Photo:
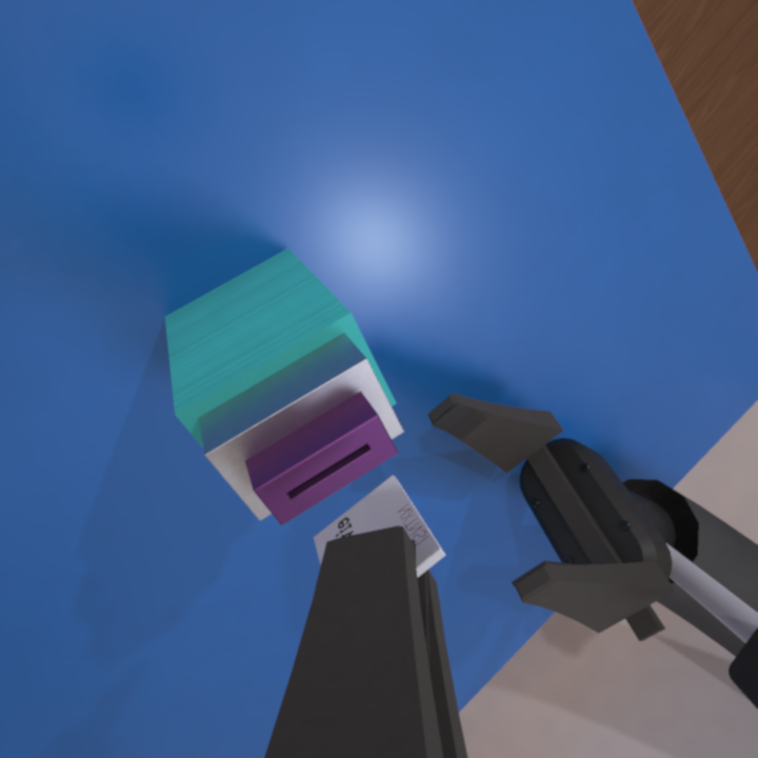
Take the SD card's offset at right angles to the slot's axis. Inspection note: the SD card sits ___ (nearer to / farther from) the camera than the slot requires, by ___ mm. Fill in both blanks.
Farther from, 1.0 mm
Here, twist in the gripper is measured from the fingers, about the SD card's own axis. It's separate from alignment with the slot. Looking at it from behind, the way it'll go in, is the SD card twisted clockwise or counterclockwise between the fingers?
counterclockwise
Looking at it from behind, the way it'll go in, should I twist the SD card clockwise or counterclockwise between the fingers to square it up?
clockwise
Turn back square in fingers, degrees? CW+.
+8°
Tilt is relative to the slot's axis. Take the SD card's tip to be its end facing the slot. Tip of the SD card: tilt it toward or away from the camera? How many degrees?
Toward, 13°
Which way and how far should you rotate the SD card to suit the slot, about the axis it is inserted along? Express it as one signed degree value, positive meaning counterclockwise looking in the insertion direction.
-8°
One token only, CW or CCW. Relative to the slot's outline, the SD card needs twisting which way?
CW
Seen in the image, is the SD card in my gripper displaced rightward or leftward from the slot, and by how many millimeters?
Rightward, 1.7 mm
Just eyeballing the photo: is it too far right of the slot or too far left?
It's too far right.
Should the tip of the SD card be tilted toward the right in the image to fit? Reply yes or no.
no
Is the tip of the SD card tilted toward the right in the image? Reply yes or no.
yes
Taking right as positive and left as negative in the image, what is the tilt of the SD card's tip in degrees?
2°
